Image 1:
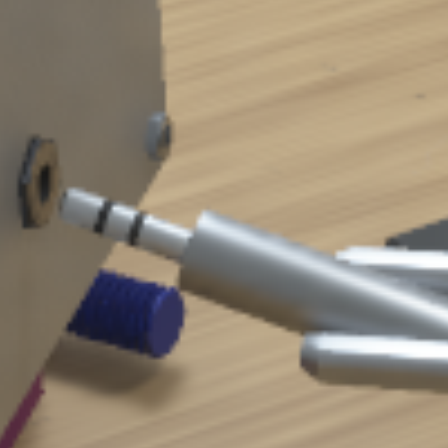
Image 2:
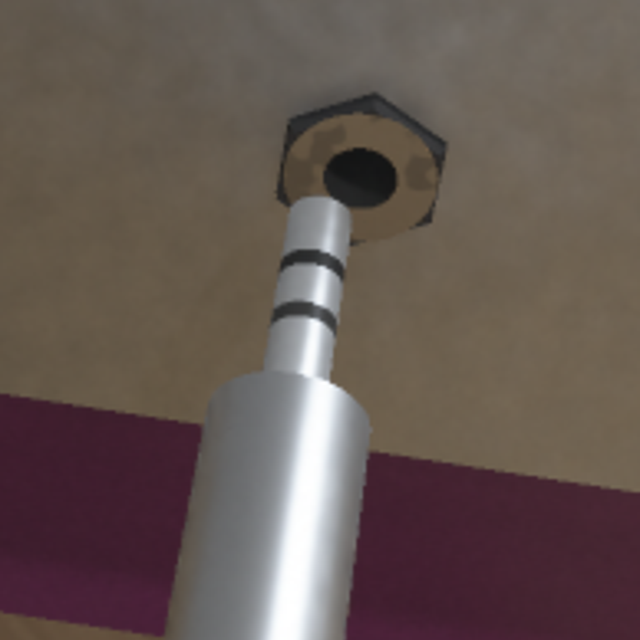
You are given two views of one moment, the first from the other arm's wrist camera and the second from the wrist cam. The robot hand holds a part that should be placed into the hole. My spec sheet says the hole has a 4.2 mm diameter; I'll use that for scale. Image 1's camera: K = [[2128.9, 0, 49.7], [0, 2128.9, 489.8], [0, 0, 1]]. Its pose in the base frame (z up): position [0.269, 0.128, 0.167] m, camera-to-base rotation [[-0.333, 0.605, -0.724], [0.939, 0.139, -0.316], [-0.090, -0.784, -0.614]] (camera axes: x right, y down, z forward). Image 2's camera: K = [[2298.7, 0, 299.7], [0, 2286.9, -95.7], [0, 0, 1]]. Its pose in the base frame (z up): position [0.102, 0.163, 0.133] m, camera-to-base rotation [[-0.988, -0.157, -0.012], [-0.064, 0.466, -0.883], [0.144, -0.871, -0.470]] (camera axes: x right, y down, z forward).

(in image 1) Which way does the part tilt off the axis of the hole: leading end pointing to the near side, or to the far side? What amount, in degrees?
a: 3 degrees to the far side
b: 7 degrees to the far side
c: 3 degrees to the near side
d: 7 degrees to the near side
d

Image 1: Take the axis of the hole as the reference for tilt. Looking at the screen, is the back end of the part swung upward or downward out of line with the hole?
downward

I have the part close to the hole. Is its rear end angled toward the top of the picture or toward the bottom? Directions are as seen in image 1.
Bottom

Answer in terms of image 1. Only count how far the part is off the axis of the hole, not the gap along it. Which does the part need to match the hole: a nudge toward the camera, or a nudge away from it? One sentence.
It needs a nudge away from the camera.

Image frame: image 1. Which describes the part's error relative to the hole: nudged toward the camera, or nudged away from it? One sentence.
It's nudged toward the camera.

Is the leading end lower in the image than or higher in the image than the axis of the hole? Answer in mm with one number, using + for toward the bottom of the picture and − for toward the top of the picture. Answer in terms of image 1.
1.6

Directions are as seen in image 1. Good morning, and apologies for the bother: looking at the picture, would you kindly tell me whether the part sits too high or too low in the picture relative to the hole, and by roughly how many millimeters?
Too low, by 1.6 mm
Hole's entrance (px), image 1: [44, 183]
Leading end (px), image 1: [62, 201]
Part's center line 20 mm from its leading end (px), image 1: [248, 270]
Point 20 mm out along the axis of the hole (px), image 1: [235, 202]
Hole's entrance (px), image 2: [360, 178]
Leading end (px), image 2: [321, 209]
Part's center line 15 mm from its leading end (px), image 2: [285, 437]
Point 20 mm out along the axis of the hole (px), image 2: [343, 412]
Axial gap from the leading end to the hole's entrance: 2.6 mm
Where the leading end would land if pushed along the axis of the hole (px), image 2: [324, 183]
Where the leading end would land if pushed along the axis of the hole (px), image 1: [38, 199]

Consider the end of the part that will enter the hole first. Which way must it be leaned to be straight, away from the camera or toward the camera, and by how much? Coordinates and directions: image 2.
Away from the camera, 15°
